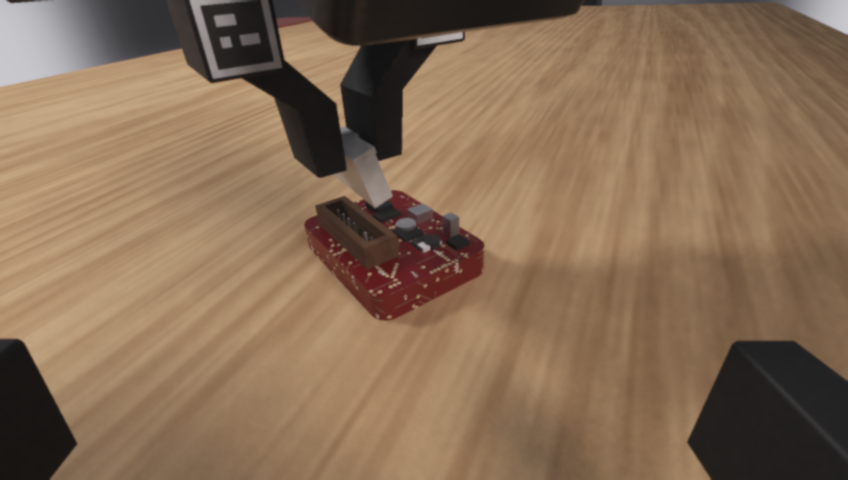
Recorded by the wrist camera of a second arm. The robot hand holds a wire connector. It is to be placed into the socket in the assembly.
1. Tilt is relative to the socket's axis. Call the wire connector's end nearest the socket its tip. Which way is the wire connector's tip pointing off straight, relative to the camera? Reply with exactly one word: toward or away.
away
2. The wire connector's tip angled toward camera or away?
away
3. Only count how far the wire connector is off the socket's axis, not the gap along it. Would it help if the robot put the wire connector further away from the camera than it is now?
Yes
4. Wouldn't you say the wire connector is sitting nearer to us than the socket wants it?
Yes
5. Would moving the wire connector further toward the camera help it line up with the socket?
No
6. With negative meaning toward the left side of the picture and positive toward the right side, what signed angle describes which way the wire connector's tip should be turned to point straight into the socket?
-15°
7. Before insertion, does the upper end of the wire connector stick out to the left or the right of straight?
left
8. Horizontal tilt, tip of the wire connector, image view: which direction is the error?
Right
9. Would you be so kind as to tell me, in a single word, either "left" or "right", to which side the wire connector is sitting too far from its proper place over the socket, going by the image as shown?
right
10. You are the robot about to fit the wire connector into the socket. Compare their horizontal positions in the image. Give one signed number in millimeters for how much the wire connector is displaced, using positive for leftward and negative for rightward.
-3.9 mm
